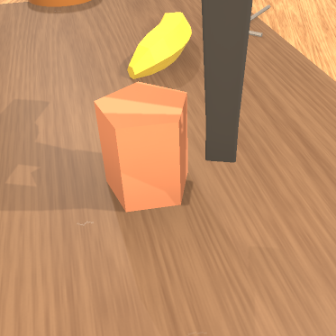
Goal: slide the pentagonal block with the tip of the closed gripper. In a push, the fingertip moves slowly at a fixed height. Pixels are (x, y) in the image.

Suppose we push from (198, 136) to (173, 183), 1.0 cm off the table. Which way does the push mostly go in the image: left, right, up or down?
down

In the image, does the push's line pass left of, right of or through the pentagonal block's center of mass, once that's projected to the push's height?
Right of it

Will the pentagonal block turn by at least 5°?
Yes.
